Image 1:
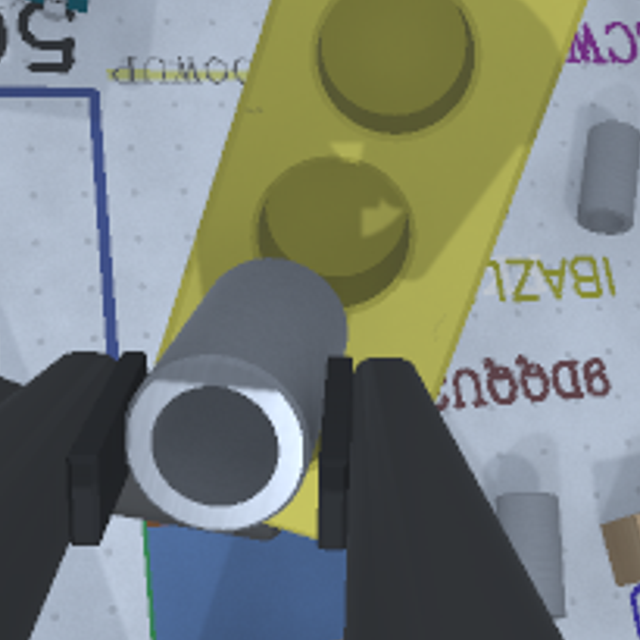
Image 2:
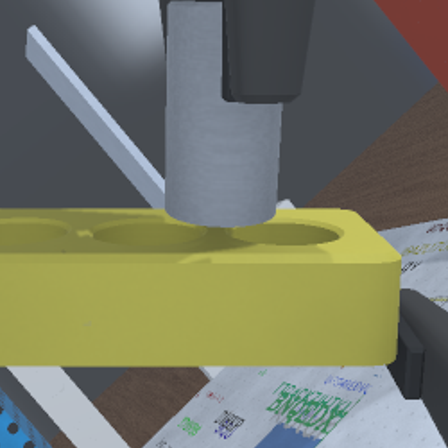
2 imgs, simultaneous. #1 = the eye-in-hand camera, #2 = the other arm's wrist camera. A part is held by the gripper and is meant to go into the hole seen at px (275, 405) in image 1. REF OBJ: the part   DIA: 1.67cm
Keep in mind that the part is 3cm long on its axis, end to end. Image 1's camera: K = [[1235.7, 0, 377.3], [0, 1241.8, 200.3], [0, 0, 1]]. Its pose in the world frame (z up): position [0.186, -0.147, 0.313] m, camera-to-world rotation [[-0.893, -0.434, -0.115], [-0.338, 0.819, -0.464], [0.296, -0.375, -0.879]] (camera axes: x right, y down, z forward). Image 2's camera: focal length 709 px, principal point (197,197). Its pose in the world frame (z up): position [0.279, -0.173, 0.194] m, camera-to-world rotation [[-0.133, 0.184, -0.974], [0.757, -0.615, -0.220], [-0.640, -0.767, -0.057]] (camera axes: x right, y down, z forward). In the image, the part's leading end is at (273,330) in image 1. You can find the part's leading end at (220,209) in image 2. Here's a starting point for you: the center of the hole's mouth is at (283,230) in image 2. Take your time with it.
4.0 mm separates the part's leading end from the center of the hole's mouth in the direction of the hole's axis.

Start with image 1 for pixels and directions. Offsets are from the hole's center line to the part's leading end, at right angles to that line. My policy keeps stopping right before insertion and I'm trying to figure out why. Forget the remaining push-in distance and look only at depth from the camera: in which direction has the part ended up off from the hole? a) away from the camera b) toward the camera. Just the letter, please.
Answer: b

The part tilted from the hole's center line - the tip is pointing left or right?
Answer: Right

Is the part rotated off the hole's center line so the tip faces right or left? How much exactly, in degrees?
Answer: 5.4 deg right
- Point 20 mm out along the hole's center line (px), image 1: (260,485)
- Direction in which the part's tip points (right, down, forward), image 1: [0.09, -0.23, 0.97]
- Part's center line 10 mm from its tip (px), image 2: (222,144)
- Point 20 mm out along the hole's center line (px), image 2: (286,101)
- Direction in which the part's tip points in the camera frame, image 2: [-0.02, 0.96, 0.27]
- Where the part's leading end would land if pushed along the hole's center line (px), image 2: (220,235)
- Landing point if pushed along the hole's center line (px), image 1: (275,318)
